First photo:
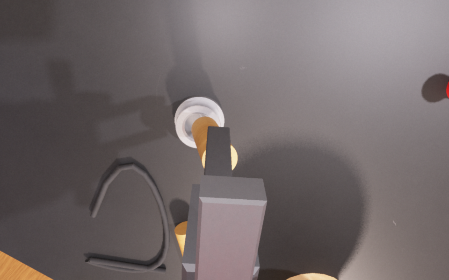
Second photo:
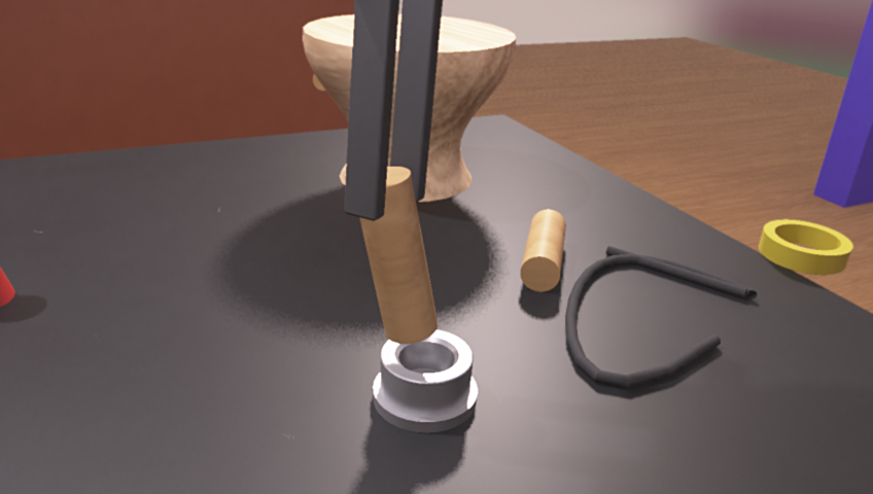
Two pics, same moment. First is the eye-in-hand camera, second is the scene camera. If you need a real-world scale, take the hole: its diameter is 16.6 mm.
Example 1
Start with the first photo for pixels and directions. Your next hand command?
Swing the gripped component's back end 9.5° left and 6.2° farther from the camera, pivoting on its tip. Move the gripped component 3.9 mm left and 2.7 mm farther from the camera. Then push it straight in.
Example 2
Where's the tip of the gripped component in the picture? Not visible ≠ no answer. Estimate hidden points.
(204, 129)
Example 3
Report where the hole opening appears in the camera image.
(198, 127)
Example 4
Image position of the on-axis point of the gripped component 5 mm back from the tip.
(206, 132)
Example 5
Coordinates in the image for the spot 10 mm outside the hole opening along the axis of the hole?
(197, 133)
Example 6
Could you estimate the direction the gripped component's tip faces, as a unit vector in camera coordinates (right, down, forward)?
[-0.20, -0.30, 0.93]
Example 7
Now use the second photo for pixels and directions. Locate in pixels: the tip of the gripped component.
(411, 328)
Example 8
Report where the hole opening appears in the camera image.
(426, 354)
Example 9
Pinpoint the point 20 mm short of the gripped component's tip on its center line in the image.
(399, 267)
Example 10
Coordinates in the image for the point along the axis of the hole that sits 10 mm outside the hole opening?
(428, 325)
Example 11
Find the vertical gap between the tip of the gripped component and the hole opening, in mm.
8.6
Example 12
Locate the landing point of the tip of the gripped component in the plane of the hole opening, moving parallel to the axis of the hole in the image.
(410, 353)
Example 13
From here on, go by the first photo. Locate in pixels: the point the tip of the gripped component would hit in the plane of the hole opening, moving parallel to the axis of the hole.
(205, 124)
